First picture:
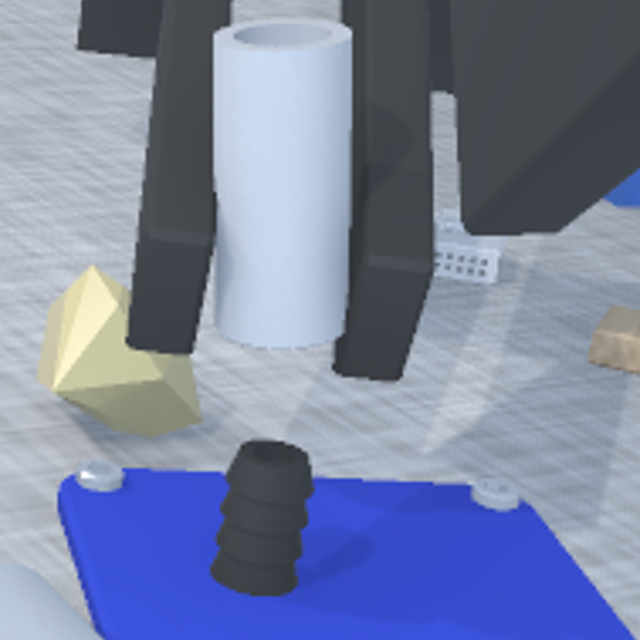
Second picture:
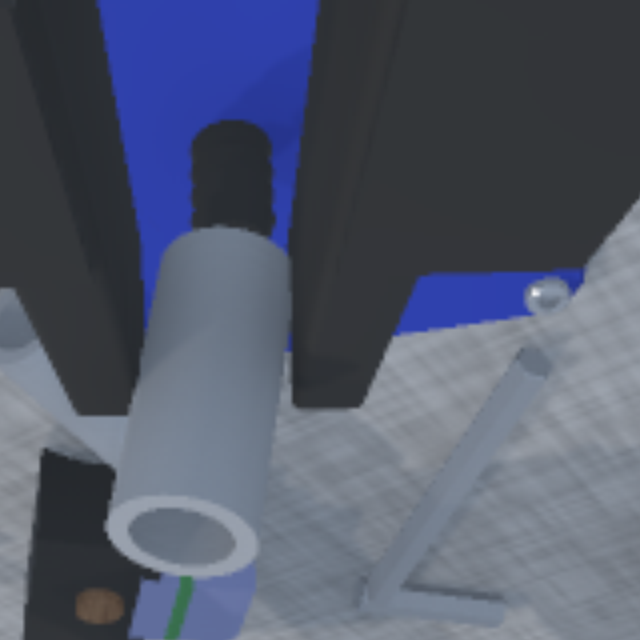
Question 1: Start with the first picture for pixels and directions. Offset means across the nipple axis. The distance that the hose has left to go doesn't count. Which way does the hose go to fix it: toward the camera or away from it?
Toward the camera, 9 mm.
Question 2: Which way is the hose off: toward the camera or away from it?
Away from the camera, 9 mm.
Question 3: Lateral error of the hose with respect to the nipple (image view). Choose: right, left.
Left
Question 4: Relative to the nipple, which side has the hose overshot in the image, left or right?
Left
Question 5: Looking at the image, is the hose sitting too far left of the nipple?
Yes
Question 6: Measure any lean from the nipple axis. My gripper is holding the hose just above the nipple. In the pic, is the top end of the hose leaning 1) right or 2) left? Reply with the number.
2
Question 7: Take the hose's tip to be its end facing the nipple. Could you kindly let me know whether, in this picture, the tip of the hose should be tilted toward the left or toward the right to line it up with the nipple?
The tip should be tilted toward the left.
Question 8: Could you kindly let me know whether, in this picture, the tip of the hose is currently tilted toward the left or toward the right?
The tip is tilted toward the right.
